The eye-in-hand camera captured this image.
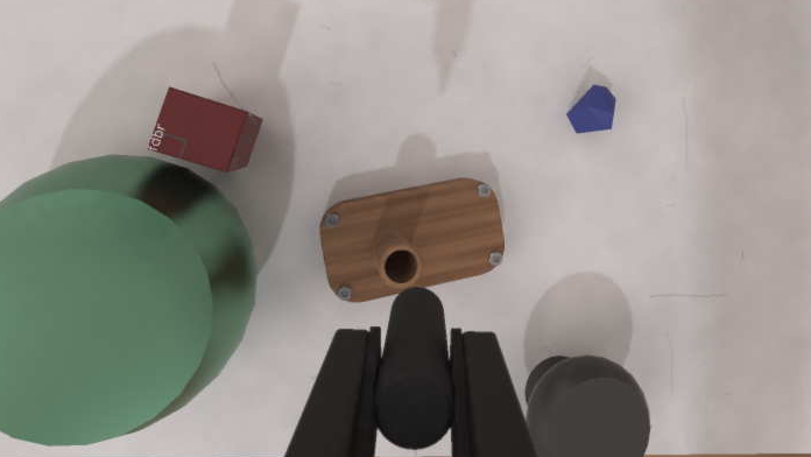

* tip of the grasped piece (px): (418, 289)
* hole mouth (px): (401, 266)
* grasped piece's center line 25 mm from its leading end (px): (417, 318)
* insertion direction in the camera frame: [-0.18, 0.02, 0.98]
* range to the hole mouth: 19.2 cm
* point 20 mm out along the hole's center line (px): (411, 280)
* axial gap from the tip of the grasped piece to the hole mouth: 27.9 mm
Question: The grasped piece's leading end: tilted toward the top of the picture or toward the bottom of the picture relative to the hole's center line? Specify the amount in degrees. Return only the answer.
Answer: 1 deg up
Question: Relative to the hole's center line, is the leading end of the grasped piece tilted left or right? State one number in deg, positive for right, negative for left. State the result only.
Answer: 11
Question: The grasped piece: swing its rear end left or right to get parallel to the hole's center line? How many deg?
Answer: 11 deg right
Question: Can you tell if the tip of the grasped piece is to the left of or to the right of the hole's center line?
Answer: right
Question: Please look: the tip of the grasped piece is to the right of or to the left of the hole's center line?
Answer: right
